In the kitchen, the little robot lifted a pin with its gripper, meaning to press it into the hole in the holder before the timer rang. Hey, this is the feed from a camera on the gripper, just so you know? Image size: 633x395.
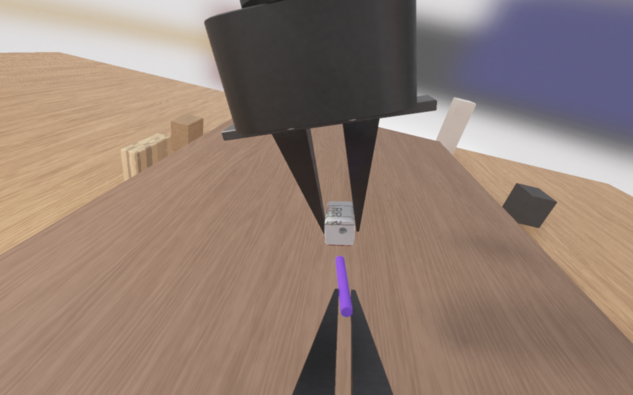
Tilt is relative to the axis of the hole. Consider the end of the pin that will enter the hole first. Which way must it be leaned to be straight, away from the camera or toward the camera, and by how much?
Toward the camera, 15°
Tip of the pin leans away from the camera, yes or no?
Yes
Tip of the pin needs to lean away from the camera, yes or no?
No
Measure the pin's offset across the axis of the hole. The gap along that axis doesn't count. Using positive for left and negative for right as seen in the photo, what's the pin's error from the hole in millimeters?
+1 mm
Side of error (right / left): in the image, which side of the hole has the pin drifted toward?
Left
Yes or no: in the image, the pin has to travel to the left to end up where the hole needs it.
No
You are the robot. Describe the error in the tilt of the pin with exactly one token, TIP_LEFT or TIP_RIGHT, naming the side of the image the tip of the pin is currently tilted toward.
TIP_LEFT
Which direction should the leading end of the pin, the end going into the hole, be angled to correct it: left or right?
right
